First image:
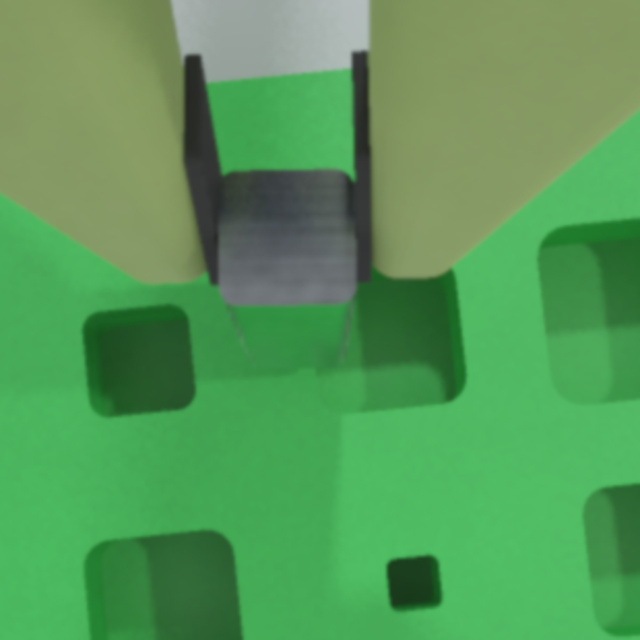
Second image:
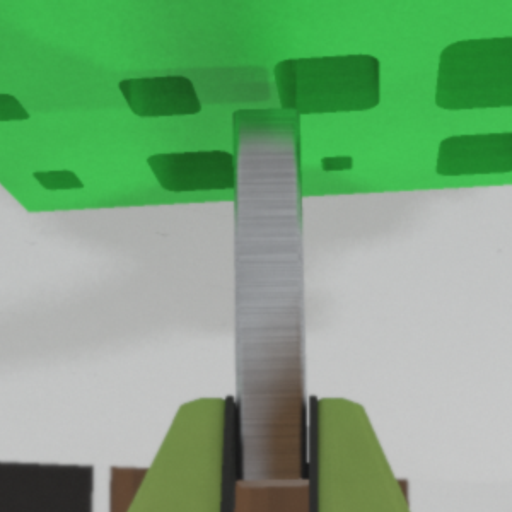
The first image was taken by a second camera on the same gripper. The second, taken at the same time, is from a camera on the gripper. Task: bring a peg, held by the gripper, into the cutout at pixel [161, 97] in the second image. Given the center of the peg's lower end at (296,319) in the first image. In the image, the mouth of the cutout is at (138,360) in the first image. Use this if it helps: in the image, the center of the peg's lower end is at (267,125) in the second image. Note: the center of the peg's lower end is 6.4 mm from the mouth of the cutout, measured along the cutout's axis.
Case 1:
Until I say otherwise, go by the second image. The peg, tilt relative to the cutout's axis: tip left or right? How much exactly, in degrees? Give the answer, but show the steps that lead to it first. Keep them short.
Tip at (267,125)
50 mm back along its center line: (273,482)
If it were straight, that would be at (273,482)
The difference has a component of 0.0 px right
At about 7.71 px/mm, that's 0.0 / 7.71 = 0.0 mm
Its back end leans asin(0.0 / 50) = 0° that way
Answer: 0°

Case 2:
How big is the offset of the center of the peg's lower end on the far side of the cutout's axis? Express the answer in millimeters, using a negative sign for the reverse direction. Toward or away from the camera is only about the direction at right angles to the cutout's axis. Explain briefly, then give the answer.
Tip at (267,125), cutout at (161,97)
Gap along the axis ≈ 6.4 mm
Pushed straight in, it lands at (266,83)
Its miss has a component of 17.2 px to the near side
Scale that way ≈ 3.78 px/mm
Offset = 17.2 / 3.78 = 4.6 mm
Answer: -4.6

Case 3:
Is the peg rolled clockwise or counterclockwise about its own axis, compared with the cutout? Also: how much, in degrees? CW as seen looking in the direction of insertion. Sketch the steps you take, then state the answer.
Across its tip, its midline runs from (234,126) to (300,125)
Matched to the cutout, that would run from (235,127) to (300,123)
So it's rolled about 5° clockwise
Answer: 5° clockwise

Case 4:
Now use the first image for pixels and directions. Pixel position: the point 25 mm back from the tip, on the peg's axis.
(292,285)

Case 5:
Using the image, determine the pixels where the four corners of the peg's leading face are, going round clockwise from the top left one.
(246,271), (344,270), (346,367), (248,369)

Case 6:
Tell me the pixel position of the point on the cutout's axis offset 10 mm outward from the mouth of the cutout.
(128,351)

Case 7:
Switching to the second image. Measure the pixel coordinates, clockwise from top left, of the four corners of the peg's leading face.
(232,109), (300,108), (300,141), (237,142)

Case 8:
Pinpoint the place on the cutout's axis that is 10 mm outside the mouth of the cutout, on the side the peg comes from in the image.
(160,161)

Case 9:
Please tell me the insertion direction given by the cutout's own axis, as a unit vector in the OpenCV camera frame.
[-0.02, -0.98, 0.18]

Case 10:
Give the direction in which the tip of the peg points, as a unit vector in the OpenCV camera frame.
[-0.02, -0.98, 0.18]

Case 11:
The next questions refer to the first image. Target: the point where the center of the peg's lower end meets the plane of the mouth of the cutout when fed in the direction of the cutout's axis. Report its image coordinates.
(297,326)
